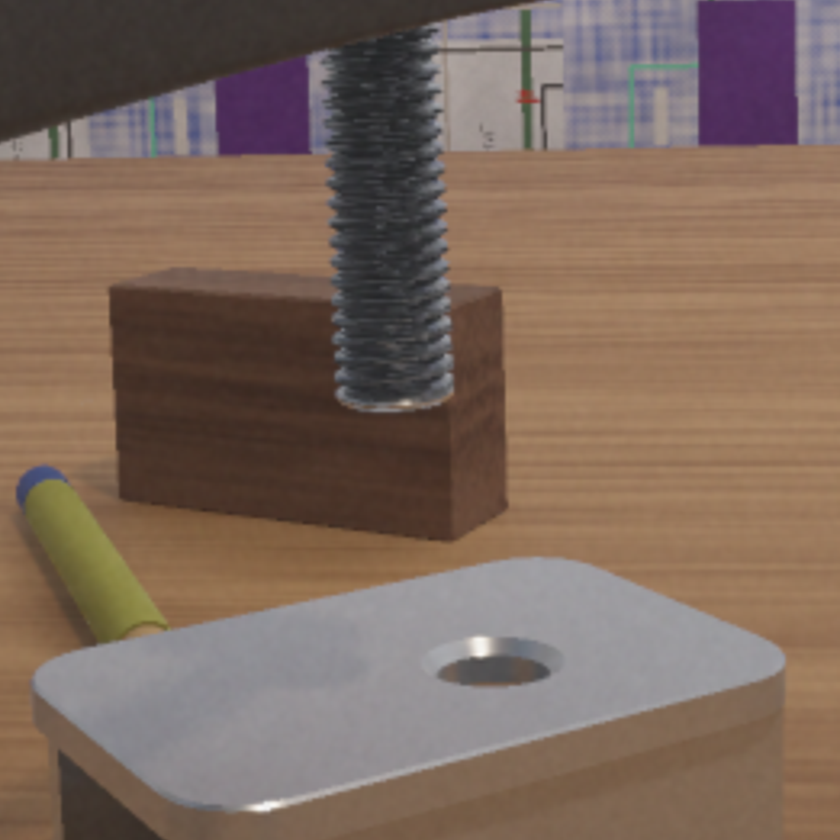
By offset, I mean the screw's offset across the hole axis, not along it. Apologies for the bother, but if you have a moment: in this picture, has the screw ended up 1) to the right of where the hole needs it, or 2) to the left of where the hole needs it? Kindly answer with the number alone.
2

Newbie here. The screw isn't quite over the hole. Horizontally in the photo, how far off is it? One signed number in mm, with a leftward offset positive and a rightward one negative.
+9.2 mm

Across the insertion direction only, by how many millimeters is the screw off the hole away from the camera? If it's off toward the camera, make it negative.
-13.7 mm
